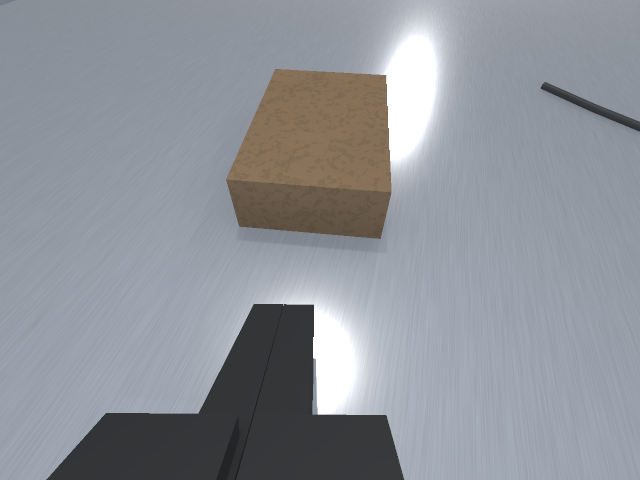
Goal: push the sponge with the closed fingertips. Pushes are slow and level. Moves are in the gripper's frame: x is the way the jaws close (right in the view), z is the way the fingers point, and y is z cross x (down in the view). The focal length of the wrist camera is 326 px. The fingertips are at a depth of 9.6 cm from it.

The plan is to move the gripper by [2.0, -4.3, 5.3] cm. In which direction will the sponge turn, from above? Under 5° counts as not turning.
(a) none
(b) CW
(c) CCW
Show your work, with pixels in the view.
The push goes from [284, 339] to [343, 185].
In the view, it goes mostly up.
The center of mass is at [320, 142].
The push's line passes right of the center of mass.
Pushing up, right of the center of mass, turns it counterclockwise.
Answer: c
